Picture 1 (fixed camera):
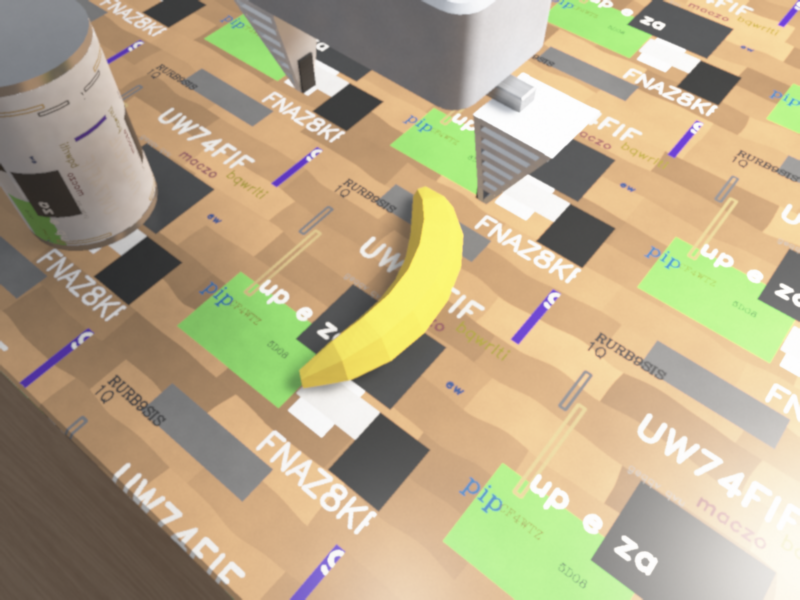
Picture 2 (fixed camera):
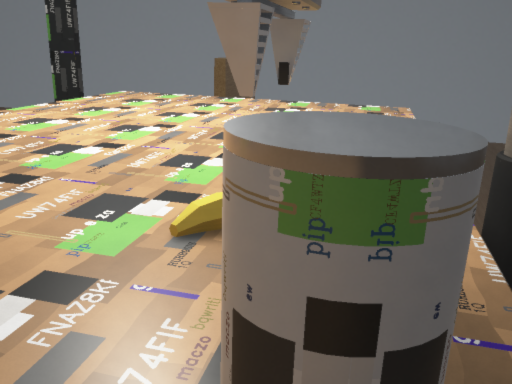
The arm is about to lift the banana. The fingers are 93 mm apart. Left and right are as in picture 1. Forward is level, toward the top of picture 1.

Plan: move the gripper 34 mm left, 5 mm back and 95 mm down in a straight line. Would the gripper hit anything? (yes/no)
yes
